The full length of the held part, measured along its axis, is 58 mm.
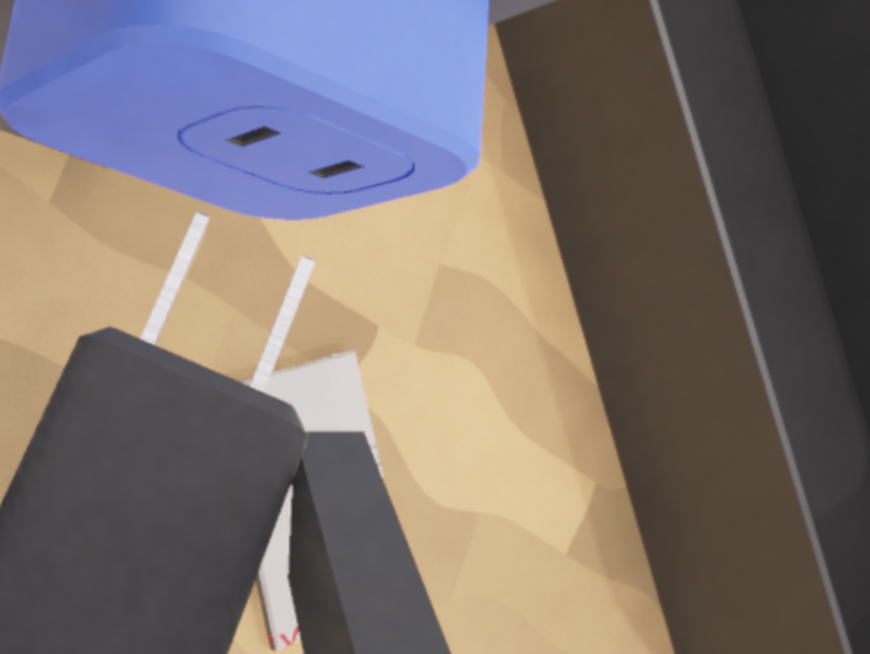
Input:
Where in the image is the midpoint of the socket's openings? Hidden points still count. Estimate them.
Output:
[295, 153]

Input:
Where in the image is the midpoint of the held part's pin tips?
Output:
[253, 243]

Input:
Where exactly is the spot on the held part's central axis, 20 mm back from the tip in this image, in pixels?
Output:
[185, 404]

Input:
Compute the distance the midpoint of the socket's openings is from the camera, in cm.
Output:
14.5 cm

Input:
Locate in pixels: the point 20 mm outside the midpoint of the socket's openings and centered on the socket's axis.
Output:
[276, 320]

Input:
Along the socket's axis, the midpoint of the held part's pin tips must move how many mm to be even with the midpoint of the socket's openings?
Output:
12 mm

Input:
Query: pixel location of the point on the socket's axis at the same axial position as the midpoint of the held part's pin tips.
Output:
[284, 249]

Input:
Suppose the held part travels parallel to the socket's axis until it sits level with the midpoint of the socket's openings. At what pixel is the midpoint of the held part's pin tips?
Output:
[264, 148]

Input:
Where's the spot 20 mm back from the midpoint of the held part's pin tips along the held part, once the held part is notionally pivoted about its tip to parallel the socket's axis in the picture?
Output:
[231, 420]

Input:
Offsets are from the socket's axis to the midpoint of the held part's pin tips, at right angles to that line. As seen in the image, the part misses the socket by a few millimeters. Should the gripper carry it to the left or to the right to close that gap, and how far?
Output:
To the right, 4 mm

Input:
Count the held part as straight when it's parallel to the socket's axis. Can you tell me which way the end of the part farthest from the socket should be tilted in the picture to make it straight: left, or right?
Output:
Right

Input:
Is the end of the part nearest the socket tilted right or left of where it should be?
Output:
right

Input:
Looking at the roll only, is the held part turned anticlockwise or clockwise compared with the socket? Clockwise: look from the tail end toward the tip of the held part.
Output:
Anticlockwise

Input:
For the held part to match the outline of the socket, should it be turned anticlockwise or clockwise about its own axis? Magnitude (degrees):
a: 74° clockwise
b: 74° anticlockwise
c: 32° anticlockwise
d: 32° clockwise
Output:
d

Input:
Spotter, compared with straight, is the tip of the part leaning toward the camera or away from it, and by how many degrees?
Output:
Away from the camera, 5°
